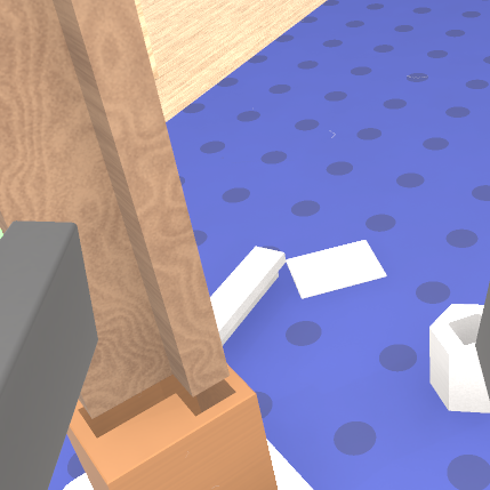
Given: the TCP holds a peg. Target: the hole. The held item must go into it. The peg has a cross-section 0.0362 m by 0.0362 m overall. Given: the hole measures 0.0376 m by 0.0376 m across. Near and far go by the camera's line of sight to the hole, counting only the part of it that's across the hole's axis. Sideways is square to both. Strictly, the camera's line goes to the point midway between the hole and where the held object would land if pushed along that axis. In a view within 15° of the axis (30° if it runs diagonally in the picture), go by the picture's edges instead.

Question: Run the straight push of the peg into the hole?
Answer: Yes. It's lined up and straight, so slide it straight in.

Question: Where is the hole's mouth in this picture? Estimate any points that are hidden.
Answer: [148, 389]

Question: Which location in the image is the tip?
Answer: [144, 376]

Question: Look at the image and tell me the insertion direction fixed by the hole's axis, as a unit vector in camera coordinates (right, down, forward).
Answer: [0.06, 0.79, 0.61]

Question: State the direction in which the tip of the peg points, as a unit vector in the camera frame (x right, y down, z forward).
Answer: [0.06, 0.79, 0.60]

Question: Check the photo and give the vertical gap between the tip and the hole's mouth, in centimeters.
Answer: 0.59 cm

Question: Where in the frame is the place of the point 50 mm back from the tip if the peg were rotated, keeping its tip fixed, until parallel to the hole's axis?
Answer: [94, 236]

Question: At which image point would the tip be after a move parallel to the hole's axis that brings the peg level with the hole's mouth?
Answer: [149, 390]

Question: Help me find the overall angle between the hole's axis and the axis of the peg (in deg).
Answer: 0.1°
